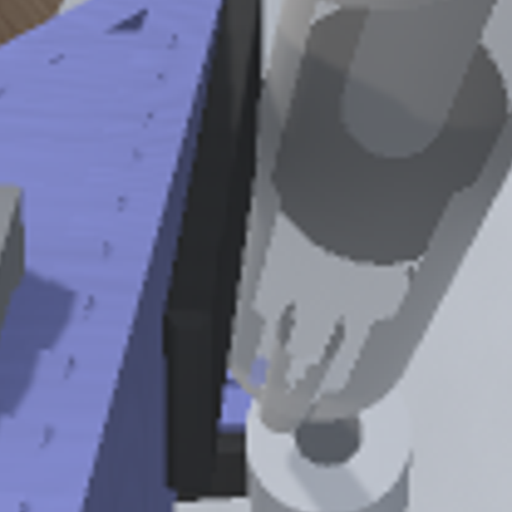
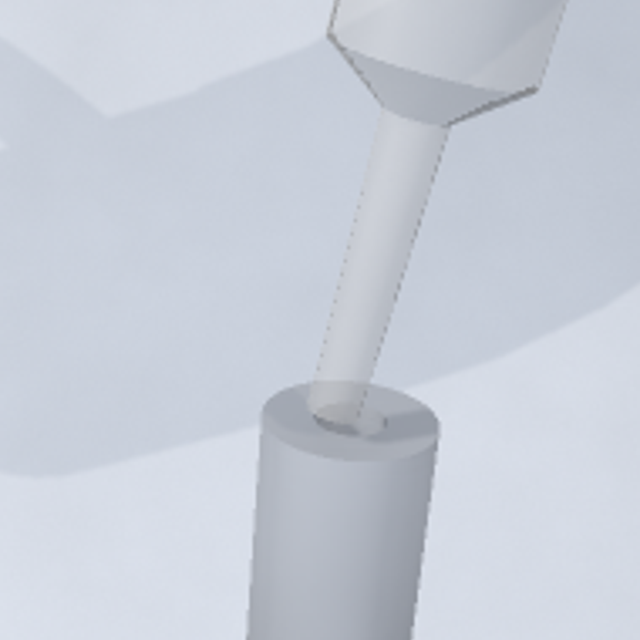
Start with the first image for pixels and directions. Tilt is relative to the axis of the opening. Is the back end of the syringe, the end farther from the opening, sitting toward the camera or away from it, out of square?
Toward the camera

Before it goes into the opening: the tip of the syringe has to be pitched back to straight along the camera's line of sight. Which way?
Toward the lens

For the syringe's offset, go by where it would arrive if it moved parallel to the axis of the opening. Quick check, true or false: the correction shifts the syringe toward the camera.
True

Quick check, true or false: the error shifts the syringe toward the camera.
False

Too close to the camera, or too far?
Too far.

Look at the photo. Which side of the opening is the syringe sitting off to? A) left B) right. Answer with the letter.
A

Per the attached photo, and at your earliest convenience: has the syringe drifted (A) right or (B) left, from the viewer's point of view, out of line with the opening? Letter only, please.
B

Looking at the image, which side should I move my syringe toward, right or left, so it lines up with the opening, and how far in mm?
Right, 3 mm

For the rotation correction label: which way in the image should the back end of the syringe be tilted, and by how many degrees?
Left, 6°

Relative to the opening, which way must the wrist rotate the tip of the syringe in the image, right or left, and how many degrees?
Right, 6 degrees

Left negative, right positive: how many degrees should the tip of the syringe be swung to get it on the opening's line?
6°
